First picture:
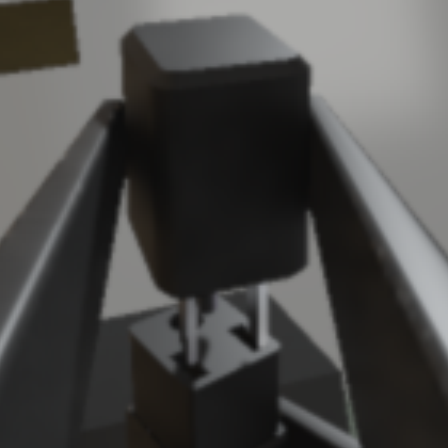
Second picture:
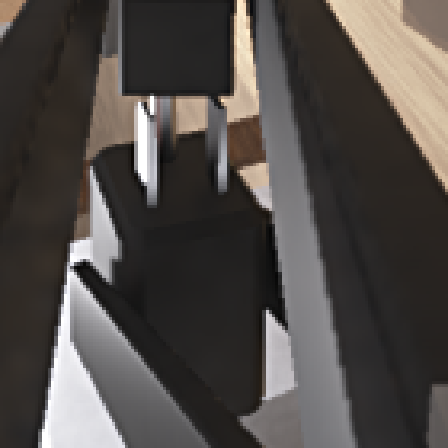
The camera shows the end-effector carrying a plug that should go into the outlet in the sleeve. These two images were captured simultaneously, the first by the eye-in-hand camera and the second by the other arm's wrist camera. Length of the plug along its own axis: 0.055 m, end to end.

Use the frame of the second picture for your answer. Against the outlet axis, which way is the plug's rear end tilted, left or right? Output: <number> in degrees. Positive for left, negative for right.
-1

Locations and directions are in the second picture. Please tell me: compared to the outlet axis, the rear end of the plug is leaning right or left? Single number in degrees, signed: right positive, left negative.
1

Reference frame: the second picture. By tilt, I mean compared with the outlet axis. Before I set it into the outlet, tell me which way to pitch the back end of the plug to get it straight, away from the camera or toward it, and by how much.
Away from the camera by 2°

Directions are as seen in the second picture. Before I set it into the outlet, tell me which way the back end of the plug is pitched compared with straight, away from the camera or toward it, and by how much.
Toward the camera by 2°

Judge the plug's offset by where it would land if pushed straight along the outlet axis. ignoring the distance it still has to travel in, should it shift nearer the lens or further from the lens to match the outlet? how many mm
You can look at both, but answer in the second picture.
further from the lens, 2.8 mm

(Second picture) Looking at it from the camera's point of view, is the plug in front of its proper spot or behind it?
front

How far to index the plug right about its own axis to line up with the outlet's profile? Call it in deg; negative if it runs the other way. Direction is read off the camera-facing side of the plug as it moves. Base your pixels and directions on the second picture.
-18

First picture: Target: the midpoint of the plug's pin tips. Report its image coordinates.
[214, 327]

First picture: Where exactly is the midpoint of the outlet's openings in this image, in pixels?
[203, 336]

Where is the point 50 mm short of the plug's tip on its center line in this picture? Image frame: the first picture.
[210, 65]

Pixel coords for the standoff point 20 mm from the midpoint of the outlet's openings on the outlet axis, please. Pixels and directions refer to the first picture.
[201, 236]

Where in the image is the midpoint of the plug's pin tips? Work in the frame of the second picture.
[173, 90]

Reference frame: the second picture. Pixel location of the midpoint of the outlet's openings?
[176, 66]

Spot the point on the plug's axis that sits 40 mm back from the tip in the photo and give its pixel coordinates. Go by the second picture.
[174, 297]

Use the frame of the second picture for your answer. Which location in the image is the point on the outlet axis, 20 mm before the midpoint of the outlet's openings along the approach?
[175, 168]

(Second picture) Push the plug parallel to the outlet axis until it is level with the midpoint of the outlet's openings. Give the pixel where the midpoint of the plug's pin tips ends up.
[173, 73]

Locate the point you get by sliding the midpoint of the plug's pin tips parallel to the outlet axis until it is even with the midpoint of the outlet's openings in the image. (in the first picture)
[214, 343]
